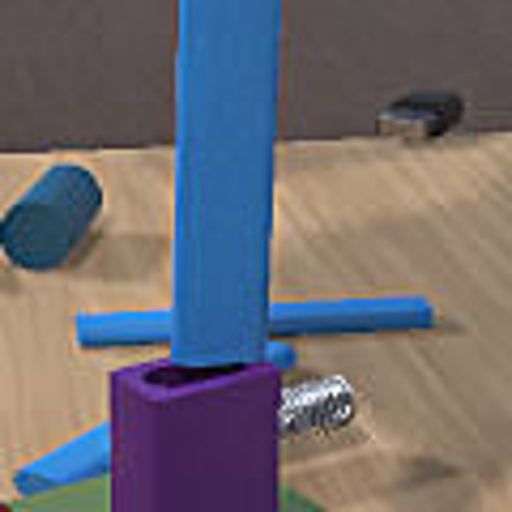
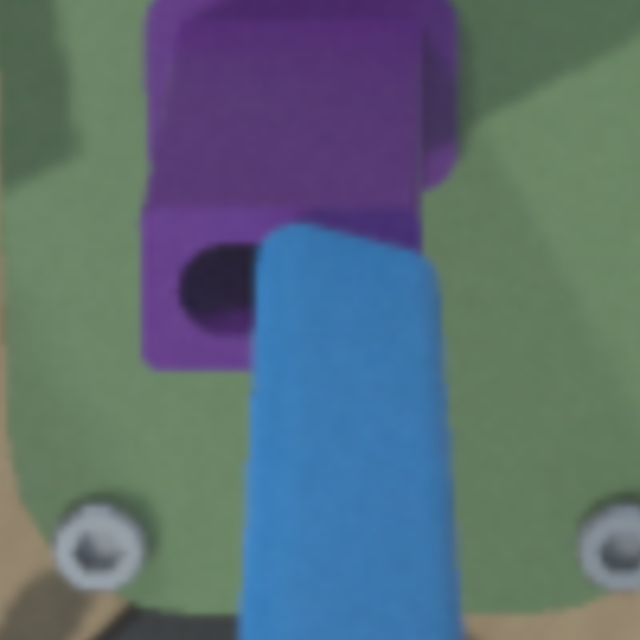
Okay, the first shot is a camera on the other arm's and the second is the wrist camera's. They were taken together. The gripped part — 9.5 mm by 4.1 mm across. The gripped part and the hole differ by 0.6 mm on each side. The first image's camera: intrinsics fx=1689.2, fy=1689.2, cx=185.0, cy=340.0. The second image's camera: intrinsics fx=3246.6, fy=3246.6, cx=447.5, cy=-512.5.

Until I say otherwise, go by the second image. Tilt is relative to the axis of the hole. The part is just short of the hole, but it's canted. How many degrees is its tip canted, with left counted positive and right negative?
+2.0°

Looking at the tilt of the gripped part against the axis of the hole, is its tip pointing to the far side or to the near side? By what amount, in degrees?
Far side, 0.3°

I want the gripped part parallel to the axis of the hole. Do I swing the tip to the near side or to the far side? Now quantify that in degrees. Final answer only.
Near side, 0.3°

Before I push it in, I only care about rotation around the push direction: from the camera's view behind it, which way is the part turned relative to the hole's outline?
Clockwise

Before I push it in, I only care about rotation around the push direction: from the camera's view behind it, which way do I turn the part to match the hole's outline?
Counterclockwise

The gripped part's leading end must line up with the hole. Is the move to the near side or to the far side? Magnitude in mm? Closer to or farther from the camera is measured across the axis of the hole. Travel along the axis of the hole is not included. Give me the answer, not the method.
Far side, 1.4 mm

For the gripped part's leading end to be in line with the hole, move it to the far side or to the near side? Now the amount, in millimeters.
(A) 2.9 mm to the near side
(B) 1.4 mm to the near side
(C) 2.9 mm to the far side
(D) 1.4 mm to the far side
D

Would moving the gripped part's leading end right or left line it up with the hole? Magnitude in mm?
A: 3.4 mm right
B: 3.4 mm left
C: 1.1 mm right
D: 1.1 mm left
B

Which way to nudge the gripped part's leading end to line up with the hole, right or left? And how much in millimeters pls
Left, 3.4 mm
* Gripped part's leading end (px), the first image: (219, 356)
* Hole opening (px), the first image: (195, 370)
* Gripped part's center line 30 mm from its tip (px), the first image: (229, 47)
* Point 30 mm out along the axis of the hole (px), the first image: (194, 58)
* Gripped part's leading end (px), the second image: (348, 273)
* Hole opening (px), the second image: (280, 290)
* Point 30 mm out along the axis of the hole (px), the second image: (245, 624)
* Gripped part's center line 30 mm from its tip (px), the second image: (352, 603)
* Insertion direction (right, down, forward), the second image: [0.00, -0.23, 0.97]
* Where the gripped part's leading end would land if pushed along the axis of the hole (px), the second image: (348, 270)
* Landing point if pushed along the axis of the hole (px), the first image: (219, 359)

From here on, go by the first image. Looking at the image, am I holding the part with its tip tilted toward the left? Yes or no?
Yes
